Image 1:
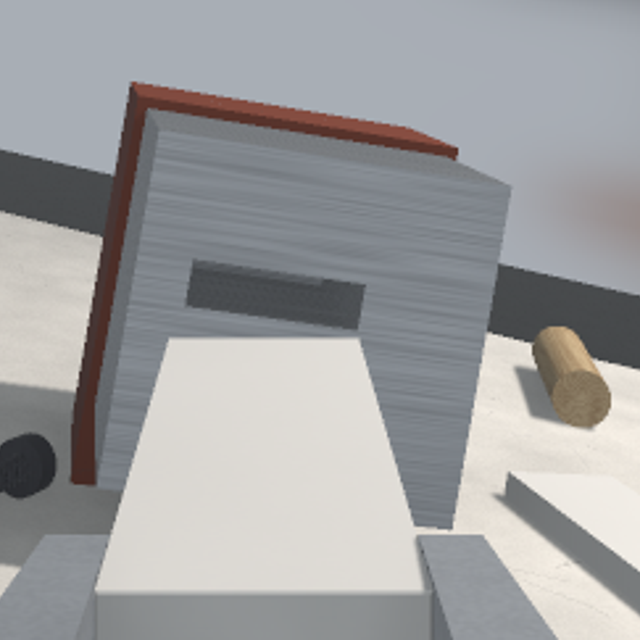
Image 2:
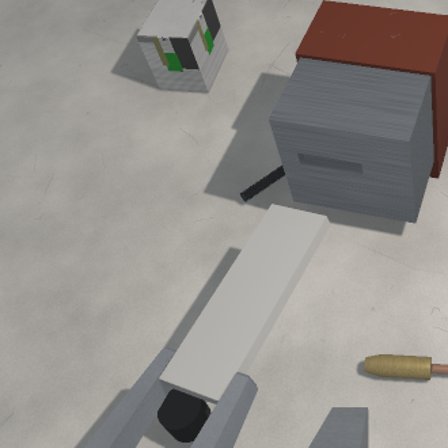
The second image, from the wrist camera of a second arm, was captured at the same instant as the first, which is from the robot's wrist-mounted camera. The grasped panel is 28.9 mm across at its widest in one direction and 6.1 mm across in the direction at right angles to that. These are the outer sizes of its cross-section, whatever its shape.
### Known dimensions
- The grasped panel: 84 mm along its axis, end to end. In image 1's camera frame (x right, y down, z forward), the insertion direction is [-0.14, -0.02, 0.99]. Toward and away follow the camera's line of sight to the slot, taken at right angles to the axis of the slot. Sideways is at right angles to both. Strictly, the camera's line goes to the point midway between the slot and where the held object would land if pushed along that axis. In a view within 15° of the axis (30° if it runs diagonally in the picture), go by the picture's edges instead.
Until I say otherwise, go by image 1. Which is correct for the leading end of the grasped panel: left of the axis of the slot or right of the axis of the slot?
left
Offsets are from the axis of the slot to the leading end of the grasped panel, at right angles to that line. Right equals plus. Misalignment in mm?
-6.7 mm
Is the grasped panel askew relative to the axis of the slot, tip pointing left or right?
right
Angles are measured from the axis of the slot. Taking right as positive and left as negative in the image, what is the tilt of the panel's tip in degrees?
7°
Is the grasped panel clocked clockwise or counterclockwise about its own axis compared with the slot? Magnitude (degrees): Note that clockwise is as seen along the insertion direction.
counterclockwise, 10 degrees
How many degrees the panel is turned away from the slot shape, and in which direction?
10° counterclockwise
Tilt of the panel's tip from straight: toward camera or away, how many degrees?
Away, 5°
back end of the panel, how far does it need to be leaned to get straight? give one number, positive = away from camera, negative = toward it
+5°
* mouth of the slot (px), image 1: (276, 295)
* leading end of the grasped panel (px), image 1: (263, 357)
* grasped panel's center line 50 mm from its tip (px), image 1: (263, 478)
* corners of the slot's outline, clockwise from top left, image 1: (193, 259), (365, 284), (357, 330), (184, 306)
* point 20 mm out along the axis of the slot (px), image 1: (295, 325)
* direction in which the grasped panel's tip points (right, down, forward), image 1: [0.00, 0.00, 1.00]
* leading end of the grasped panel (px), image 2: (301, 213)
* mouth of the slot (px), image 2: (330, 163)
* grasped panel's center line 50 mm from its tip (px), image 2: (241, 312)
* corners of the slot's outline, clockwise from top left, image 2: (297, 153), (361, 163), (363, 174), (300, 164)
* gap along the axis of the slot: 26.5 mm
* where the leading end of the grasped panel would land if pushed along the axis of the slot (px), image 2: (320, 167)
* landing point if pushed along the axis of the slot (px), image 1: (242, 313)
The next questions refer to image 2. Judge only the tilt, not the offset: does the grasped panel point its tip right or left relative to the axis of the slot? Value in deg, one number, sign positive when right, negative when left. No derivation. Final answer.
8
